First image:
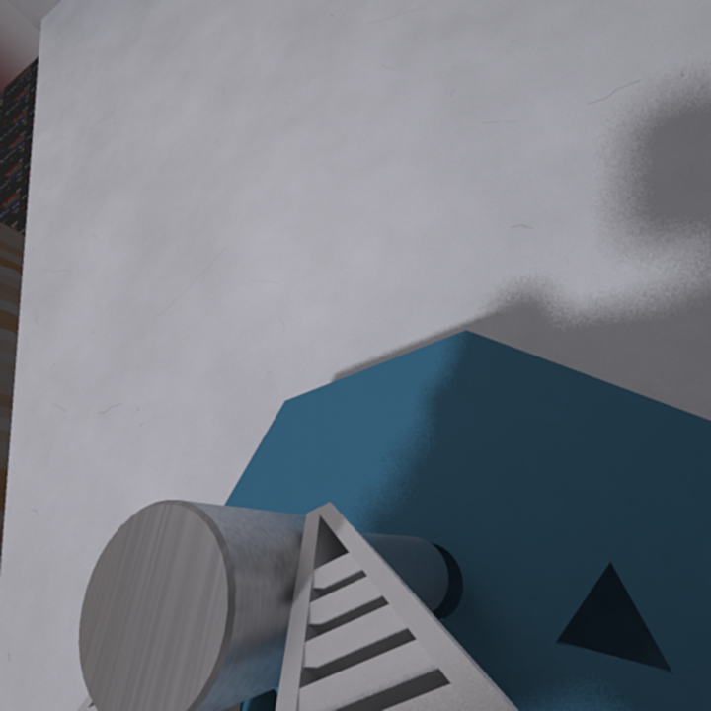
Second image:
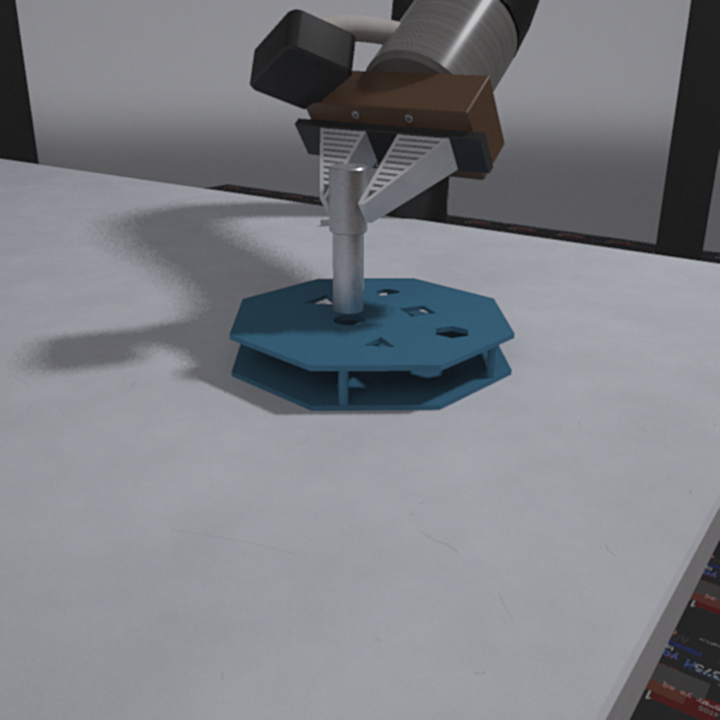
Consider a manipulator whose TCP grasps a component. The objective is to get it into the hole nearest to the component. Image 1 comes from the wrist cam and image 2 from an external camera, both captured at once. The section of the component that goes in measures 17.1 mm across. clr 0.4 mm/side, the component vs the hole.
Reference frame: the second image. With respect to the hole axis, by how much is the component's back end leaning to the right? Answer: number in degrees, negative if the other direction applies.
0.1
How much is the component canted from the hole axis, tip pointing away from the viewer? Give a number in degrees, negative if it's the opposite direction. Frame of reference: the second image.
0.4
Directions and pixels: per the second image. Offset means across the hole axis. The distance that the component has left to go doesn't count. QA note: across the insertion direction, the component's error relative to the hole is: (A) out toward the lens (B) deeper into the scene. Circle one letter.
A
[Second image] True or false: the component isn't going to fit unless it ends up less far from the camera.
False
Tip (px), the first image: (413, 575)
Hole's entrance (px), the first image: (427, 580)
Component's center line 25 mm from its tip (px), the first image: (370, 580)
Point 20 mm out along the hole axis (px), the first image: (399, 585)
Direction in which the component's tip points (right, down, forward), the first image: [0.44, 0.35, 0.83]
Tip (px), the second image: (348, 308)
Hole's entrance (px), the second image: (349, 320)
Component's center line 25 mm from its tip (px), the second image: (348, 265)
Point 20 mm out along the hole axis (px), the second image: (349, 285)
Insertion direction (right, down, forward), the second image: [-0.01, 0.93, 0.37]
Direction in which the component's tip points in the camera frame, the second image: [-0.01, 0.93, 0.38]
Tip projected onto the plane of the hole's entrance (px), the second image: (348, 321)
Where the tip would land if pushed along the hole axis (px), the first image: (422, 574)
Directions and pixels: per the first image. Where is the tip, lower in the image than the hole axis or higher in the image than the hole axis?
Higher
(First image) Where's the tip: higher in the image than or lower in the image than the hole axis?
Higher
